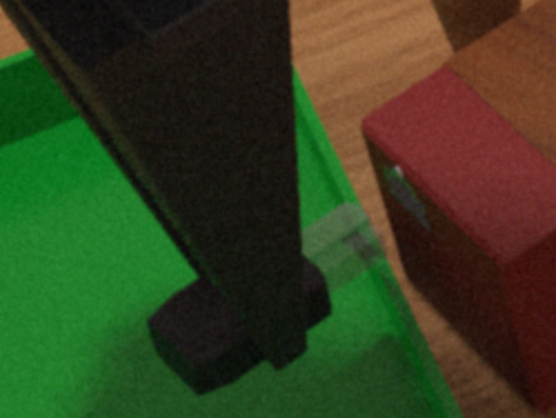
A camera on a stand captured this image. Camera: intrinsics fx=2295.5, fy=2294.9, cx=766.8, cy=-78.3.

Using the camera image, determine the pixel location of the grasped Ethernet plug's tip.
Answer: (367, 228)
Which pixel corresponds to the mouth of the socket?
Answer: (407, 199)
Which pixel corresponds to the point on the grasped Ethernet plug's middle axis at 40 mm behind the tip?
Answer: (192, 345)
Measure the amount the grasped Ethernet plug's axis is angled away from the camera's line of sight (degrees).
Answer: 71°
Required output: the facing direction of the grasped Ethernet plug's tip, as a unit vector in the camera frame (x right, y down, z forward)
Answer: [0.72, -0.47, 0.52]
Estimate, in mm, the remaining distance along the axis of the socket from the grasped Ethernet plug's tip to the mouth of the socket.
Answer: 9.7 mm
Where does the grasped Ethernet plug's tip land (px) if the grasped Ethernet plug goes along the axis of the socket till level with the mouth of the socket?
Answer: (408, 200)
